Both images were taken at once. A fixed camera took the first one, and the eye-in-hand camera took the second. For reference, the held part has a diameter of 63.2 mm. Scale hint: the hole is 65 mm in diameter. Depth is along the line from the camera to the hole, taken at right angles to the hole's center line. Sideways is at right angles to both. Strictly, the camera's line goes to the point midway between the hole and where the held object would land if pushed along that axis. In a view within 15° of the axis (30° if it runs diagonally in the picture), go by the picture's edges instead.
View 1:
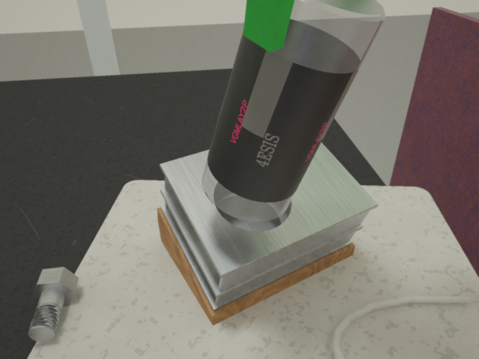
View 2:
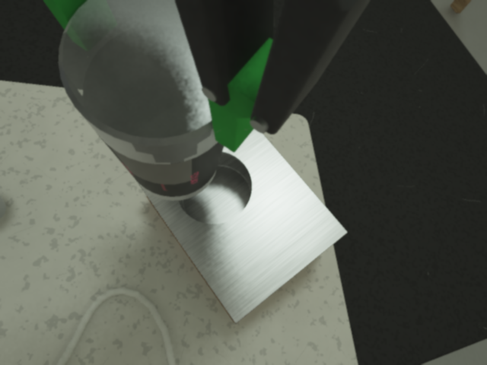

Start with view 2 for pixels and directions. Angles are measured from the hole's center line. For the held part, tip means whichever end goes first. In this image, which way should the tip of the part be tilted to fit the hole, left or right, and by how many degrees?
Right, 5 degrees
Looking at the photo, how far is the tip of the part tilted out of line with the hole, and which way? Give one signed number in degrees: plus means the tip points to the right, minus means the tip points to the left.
-5°
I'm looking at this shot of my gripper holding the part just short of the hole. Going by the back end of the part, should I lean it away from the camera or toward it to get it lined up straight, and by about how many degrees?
Away from the camera, 10°
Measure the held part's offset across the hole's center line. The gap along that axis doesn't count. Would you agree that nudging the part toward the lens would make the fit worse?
No
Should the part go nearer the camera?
Yes
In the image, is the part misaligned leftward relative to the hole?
Yes
